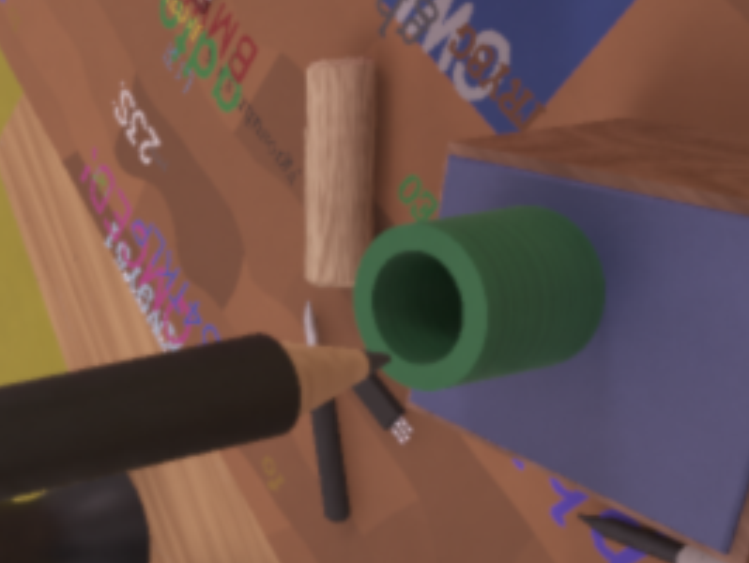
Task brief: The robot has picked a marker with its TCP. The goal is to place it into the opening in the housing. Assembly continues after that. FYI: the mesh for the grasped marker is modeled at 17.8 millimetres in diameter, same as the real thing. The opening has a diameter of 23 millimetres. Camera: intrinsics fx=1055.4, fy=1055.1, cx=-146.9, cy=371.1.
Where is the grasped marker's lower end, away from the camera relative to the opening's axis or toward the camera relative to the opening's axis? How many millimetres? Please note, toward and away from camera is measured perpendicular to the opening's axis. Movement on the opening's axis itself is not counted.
toward, 18.7 mm
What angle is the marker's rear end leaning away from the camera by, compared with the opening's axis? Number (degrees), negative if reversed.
+2
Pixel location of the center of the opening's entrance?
(415, 307)
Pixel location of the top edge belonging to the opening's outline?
(402, 251)
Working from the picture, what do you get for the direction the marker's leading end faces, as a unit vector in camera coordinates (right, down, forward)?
[0.96, -0.19, 0.22]
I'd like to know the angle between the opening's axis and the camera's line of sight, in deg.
47°
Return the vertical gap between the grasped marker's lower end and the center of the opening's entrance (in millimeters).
25.5 mm
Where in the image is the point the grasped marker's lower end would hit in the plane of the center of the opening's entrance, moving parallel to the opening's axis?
(504, 334)
